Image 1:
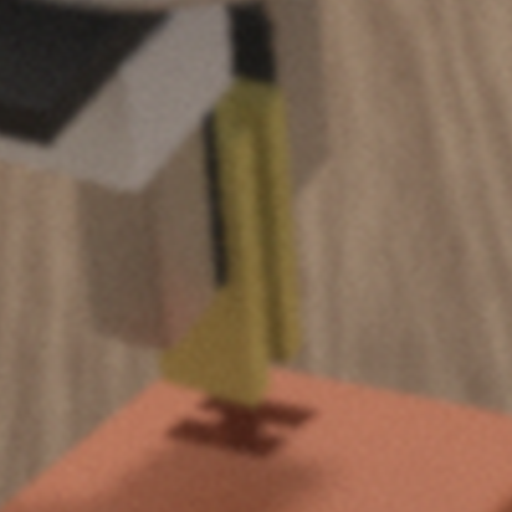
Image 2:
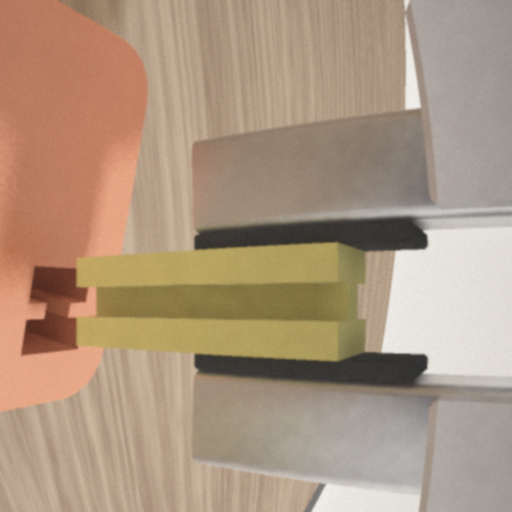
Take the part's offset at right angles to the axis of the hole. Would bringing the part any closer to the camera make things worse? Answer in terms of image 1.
Yes

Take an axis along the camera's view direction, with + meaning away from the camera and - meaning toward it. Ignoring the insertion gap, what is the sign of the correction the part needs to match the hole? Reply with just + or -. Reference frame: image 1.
+

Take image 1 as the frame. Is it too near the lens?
Yes

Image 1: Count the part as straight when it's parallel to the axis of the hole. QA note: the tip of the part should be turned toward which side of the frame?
Left

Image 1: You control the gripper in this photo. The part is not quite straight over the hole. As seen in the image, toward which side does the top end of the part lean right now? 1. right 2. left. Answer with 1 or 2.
2

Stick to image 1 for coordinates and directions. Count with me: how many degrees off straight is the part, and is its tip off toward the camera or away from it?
13 degrees, away from the camera.

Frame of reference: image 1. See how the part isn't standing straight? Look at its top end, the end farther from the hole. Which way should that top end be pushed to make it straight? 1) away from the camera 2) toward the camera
1

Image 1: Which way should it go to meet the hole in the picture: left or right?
Right

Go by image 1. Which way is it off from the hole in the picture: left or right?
Left

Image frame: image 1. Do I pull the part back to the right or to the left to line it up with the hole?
right
